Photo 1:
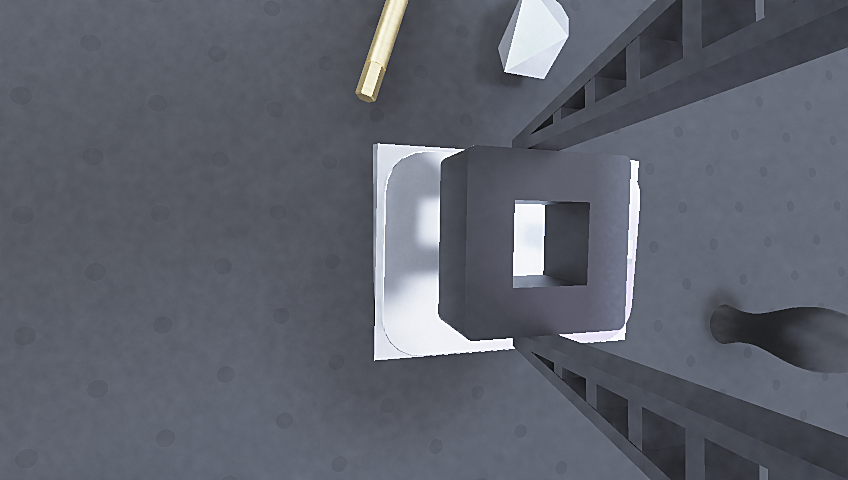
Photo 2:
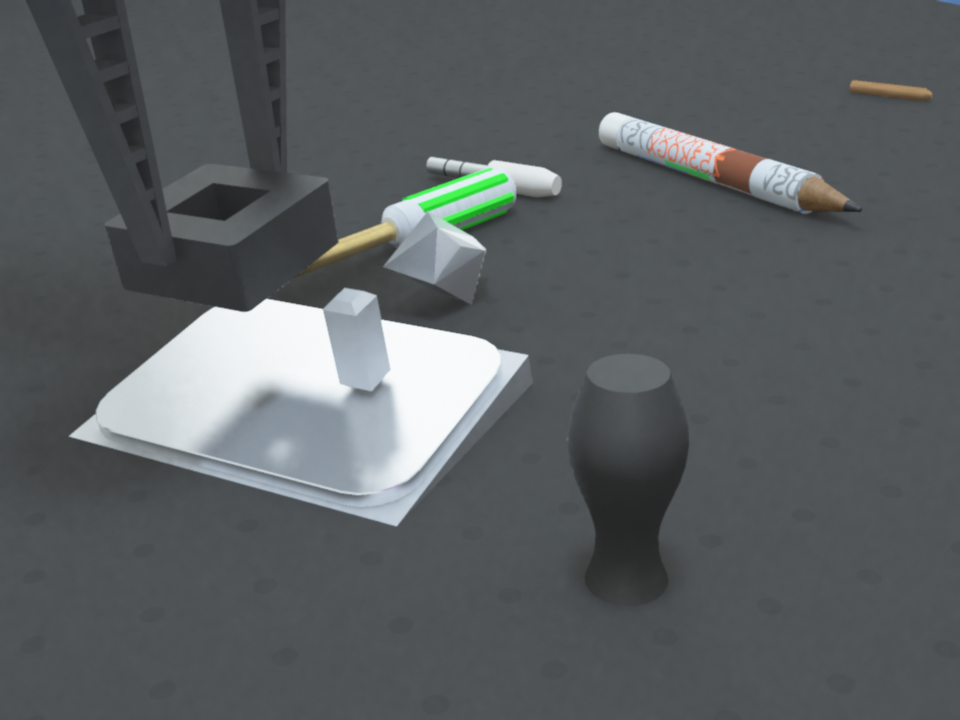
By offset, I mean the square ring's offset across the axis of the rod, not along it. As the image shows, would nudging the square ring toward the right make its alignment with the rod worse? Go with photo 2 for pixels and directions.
No

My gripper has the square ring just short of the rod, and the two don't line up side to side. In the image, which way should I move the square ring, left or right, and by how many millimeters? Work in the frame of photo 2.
Right, 24.4 mm

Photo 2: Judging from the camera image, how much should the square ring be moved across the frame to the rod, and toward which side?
24.4 mm toward the right

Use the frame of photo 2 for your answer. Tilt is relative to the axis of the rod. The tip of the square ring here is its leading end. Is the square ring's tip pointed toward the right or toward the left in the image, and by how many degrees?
Toward the left, 2°

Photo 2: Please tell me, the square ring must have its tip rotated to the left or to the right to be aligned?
To the right.

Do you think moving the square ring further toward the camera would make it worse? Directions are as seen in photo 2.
No

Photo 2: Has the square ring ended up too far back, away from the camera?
Yes

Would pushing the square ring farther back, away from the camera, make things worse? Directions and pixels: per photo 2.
Yes

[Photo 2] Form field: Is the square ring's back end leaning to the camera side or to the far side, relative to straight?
The back end leans 2° to the far side.

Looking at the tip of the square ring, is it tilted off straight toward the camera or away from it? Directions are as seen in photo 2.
Toward
